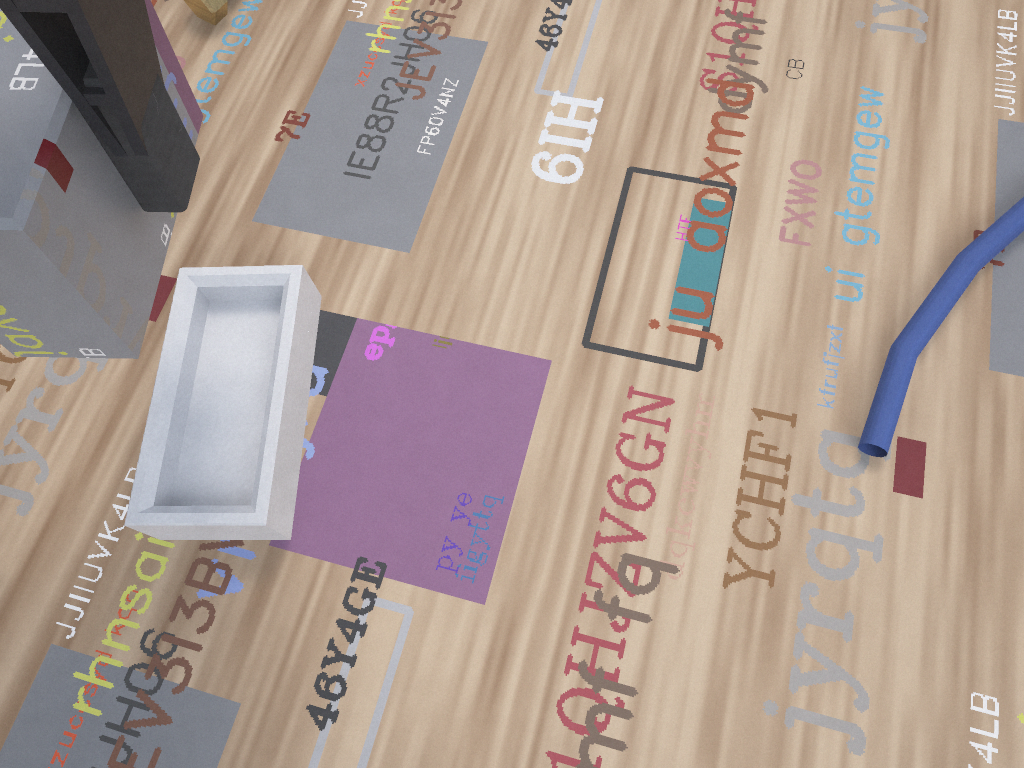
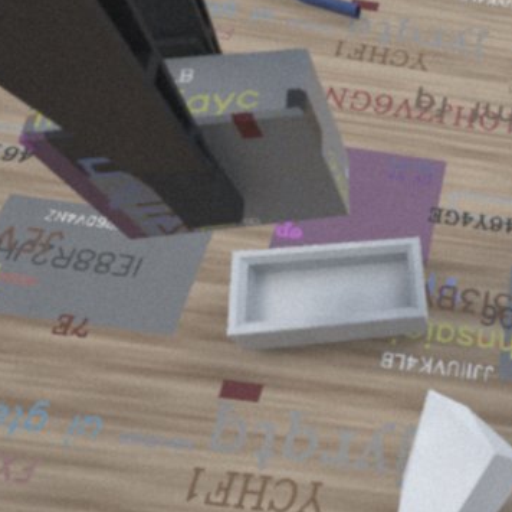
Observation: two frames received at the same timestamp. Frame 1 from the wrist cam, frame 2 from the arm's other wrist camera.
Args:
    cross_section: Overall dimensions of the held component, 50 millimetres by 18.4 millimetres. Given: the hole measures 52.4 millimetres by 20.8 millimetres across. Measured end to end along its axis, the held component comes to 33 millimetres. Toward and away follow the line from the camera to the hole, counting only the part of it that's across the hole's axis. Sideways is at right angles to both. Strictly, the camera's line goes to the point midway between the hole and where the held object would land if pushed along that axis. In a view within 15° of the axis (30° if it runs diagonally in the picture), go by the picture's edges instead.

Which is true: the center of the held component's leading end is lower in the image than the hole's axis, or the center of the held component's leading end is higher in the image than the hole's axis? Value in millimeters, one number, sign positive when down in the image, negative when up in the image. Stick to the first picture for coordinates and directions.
-8

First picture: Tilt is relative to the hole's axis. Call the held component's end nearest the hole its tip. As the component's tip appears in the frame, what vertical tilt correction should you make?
Tip tilted up

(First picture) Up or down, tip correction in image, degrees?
Up 5.9°

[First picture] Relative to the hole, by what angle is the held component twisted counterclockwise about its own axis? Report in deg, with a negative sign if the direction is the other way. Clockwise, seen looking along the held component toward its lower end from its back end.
0.1
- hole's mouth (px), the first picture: (218,385)
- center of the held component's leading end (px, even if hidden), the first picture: (120,229)
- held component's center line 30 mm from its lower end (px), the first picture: (17,83)
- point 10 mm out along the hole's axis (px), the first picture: (198,367)
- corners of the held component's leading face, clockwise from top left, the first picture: (107,121), (198,123), (136,356), (27,354)
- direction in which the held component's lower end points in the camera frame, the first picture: [-0.02, 0.45, 0.89]
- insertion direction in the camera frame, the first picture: [0.06, 0.39, 0.92]
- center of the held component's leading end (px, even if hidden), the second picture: (246,198)
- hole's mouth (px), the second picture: (328,283)
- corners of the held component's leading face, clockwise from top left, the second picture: (149,183), (345,163), (346,215), (137,238)
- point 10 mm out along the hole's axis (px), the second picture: (320,269)
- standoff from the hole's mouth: 46 mm
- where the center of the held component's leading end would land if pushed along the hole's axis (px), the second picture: (300,280)
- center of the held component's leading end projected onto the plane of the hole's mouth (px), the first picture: (233,348)

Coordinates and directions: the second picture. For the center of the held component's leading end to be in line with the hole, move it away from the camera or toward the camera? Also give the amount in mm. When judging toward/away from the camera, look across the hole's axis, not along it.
toward, 6 mm

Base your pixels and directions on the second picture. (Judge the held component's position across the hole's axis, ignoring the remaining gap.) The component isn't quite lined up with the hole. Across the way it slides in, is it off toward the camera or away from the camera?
away
